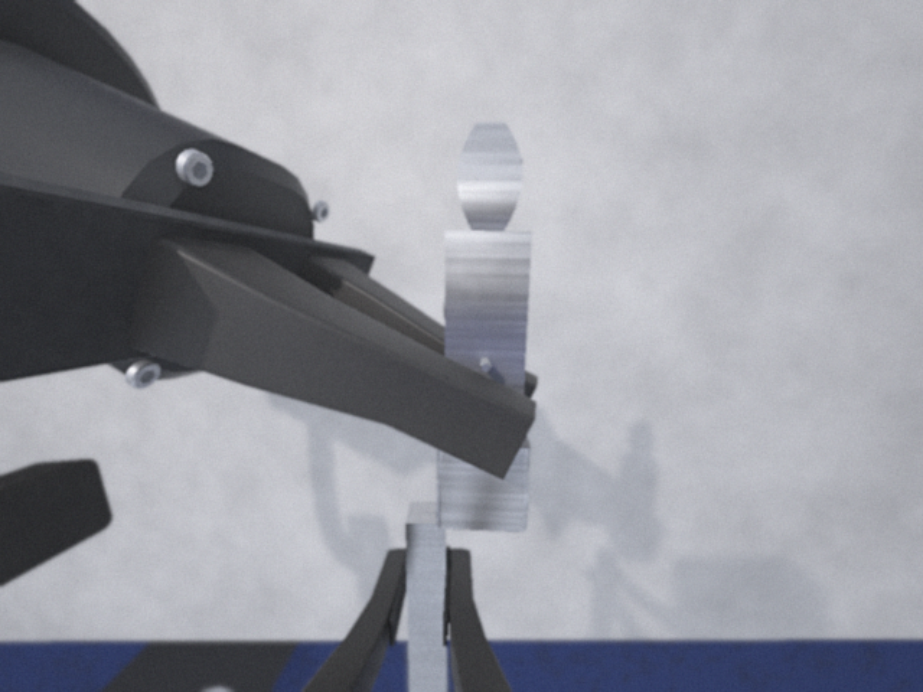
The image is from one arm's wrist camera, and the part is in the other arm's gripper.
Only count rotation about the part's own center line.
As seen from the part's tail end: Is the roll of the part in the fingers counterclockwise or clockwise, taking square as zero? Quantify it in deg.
10° counterclockwise
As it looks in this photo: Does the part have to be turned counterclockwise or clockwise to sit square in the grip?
Clockwise
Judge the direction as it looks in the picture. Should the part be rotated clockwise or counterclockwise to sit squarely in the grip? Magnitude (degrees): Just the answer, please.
10° clockwise
